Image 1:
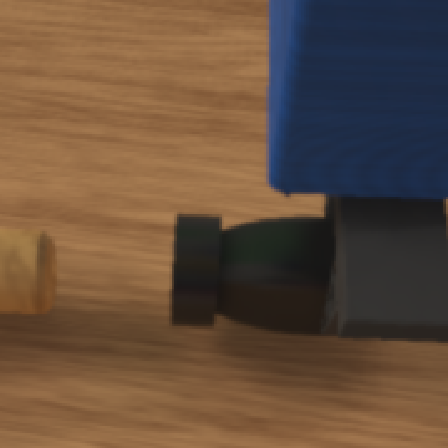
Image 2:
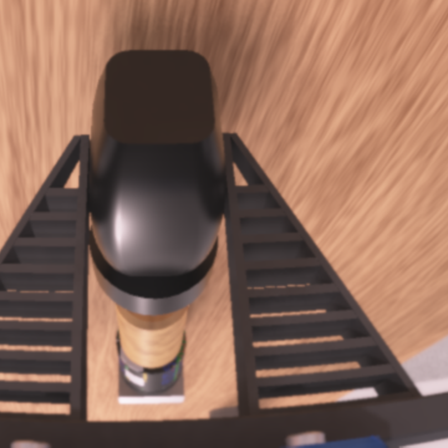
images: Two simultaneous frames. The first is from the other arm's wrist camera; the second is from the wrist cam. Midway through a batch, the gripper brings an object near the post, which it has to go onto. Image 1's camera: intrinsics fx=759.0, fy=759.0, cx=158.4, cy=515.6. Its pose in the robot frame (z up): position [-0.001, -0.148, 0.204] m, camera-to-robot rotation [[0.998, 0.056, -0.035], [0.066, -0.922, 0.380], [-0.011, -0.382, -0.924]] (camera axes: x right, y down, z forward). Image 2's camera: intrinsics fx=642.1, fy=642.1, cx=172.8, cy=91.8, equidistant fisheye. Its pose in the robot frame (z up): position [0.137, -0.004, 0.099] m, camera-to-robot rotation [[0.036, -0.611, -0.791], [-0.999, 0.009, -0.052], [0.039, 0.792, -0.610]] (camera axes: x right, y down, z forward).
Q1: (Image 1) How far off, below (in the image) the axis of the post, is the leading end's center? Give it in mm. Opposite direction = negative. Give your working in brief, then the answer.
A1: Leading end at [173, 270], post at [51, 273]
Gap along the axis ≈ 34.2 mm
Pushed straight on, it lands at [49, 265]
Its miss has a component of 8.5 px toward the top of the picture
Scale that way ≈ 3.8 px/mm
Offset = 8.5 / 3.8 = 2.2 mm
So: -2.2
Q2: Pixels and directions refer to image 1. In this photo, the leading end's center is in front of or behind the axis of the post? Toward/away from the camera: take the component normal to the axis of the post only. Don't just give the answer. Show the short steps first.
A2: Image 1: leading end at [173, 270], post at [51, 273]
Image 2: leading end at [153, 258], post at [152, 292]
Let g be the gap along the axis, d the offset away from image 1's camera, and s the offset downward in image 1
s ≈ -2.2 mm
In image 1 it looks 33.1 mm out along the axis: 0.98 g + 0.18 d = 33.1
In image 2 it looks 0.1 mm across the axis (right is positive): -0.68 d + 0.74 s = 0.1
Solving: g = 34.2 mm, d = -2.5 mm
So: in front
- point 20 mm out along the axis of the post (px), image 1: [122, 276]
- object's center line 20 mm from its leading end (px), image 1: [247, 274]
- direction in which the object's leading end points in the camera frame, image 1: [-1.00, -0.06, 0.04]
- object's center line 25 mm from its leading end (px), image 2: [154, 211]
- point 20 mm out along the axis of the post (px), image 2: [152, 267]
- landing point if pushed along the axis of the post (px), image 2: [152, 303]
